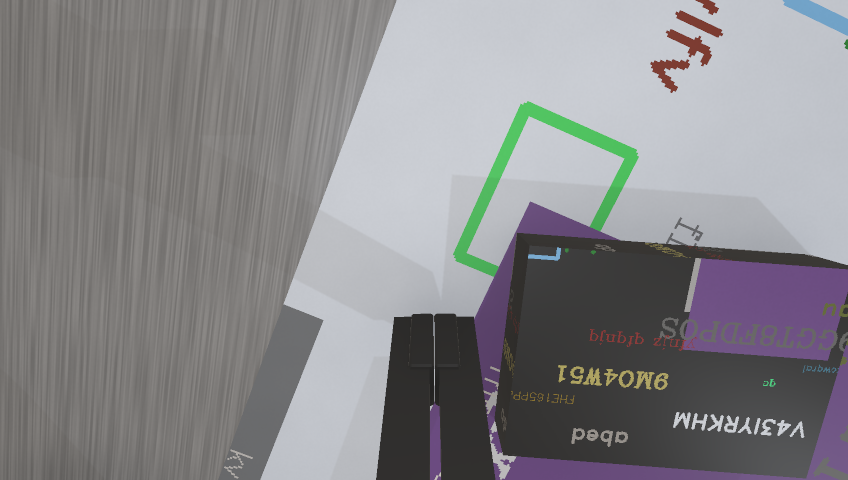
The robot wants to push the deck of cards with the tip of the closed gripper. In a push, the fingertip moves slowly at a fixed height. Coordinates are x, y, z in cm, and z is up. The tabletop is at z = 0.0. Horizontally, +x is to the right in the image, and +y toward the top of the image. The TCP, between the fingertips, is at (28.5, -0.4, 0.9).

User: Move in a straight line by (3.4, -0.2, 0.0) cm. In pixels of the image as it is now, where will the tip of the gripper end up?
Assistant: (541, 340)

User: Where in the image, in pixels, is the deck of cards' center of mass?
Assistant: (658, 353)

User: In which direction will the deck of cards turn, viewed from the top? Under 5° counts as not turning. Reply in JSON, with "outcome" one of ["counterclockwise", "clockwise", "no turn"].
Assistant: {"outcome": "no turn"}

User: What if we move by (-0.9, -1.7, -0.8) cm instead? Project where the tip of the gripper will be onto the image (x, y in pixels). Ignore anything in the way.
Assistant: (407, 369)
